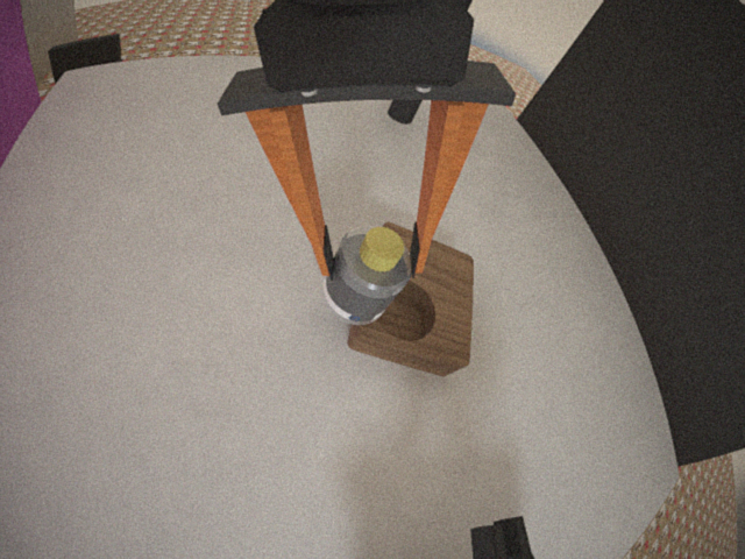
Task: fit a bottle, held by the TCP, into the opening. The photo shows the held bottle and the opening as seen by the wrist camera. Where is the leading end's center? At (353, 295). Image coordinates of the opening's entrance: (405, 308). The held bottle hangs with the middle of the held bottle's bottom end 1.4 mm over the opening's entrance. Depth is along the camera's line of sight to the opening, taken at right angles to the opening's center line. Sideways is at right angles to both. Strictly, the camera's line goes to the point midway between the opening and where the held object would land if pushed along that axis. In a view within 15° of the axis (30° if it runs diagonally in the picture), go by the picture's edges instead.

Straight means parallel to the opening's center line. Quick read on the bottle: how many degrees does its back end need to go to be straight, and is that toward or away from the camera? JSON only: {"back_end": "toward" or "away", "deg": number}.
{"back_end": "toward", "deg": 2}
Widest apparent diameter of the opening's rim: 68 px
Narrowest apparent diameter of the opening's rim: 56 px
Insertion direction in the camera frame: [-0.32, 0.47, 0.82]
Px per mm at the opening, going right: 1.3
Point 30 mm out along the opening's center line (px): (423, 290)
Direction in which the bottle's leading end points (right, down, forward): [-0.32, 0.51, 0.79]
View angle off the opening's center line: 35°
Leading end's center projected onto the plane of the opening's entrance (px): (353, 296)
